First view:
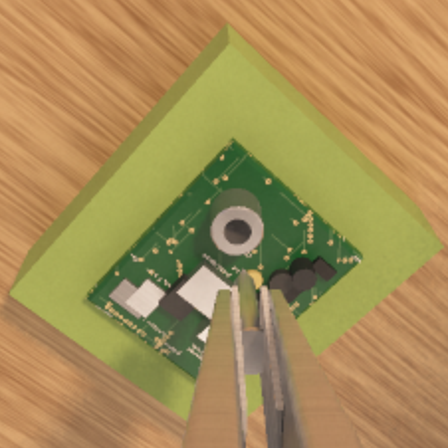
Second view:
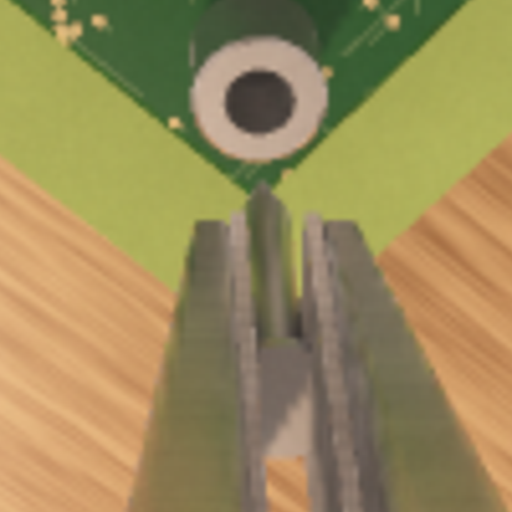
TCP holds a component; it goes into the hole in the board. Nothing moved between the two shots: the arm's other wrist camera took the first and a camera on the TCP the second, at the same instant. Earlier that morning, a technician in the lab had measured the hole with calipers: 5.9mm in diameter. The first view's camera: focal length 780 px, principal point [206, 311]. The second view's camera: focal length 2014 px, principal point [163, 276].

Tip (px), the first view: [243, 270]
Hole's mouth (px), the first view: [237, 232]
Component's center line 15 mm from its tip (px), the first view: [247, 308]
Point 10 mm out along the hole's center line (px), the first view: [239, 252]
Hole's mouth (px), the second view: [259, 102]
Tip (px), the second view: [260, 183]
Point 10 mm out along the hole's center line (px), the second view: [265, 157]
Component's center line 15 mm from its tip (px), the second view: [269, 285]
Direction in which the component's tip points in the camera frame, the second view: [0.00, -0.50, 0.87]
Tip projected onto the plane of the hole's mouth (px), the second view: [252, 93]
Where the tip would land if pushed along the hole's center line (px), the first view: [240, 235]

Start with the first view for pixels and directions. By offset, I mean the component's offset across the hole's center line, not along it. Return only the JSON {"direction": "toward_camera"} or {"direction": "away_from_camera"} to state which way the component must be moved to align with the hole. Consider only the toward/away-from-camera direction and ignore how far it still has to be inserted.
{"direction": "toward_camera"}

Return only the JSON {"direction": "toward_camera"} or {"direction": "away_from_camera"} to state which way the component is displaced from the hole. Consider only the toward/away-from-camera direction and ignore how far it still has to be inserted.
{"direction": "away_from_camera"}

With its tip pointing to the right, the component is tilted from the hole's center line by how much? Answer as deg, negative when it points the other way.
0

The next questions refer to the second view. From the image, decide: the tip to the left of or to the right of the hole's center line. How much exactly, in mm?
Left, 0.5 mm
